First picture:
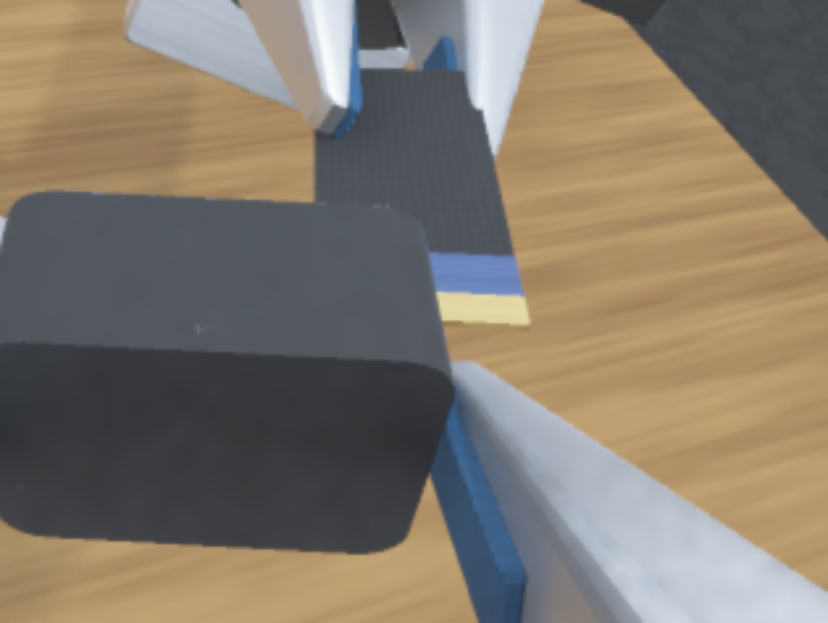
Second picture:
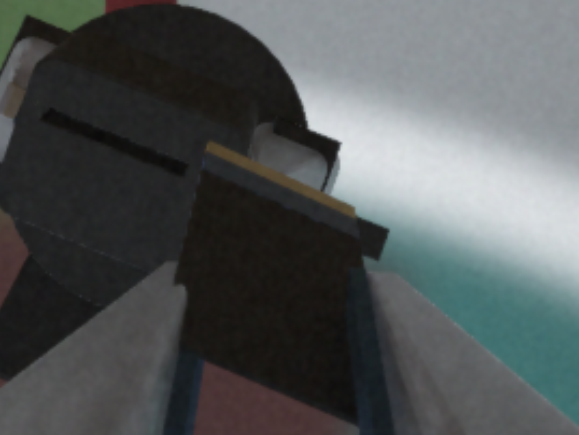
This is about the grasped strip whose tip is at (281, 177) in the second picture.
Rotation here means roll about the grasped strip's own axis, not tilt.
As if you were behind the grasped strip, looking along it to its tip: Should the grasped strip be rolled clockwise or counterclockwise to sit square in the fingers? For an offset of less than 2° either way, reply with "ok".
counterclockwise
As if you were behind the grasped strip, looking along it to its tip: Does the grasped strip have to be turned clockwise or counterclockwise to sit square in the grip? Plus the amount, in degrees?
23° counterclockwise
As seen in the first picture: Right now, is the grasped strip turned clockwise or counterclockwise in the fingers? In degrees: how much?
23° counterclockwise
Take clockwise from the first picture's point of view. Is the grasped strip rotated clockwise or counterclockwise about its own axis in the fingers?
counterclockwise
